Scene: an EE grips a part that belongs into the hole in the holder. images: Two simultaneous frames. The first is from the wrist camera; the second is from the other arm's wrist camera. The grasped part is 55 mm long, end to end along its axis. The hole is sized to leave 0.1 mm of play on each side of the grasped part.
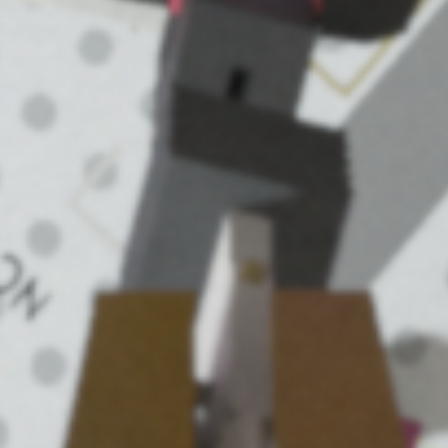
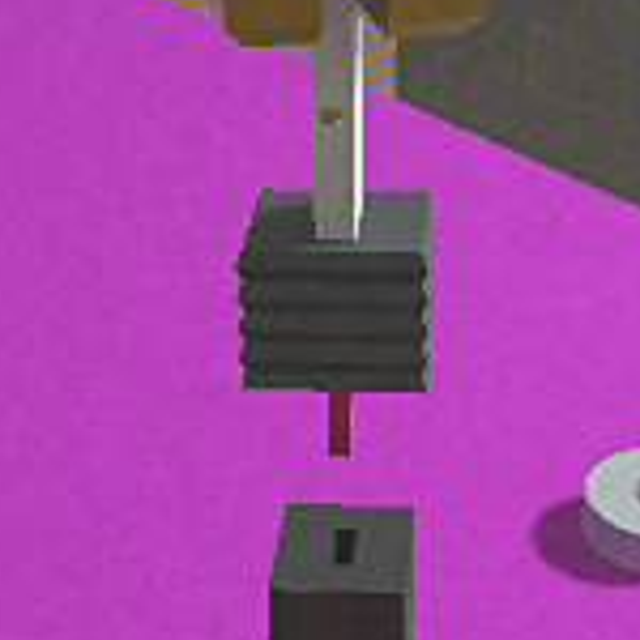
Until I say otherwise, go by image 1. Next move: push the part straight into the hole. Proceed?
Yes. It's lined up and straight, so guide it straight in.
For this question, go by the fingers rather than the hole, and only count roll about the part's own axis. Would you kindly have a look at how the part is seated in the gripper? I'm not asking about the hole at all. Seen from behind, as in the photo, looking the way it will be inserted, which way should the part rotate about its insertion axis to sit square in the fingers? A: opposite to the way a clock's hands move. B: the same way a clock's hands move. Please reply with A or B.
A
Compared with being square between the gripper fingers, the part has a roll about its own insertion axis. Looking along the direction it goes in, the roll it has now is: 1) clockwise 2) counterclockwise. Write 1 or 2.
1
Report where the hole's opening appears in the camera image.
[233, 105]
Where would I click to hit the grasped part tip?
[233, 156]
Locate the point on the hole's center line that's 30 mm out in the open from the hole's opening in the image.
[233, 306]
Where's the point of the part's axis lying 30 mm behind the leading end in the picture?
[234, 381]
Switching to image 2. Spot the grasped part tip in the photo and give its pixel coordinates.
[342, 440]
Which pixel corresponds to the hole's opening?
[343, 546]
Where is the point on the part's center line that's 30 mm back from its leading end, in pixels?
[336, 31]
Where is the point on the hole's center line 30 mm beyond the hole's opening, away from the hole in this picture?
[339, 159]
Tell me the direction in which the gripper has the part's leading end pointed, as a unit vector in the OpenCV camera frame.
[0.01, 0.85, 0.52]
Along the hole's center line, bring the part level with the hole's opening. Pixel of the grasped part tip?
[343, 546]
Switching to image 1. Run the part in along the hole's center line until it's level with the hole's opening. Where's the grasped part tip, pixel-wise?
[233, 105]
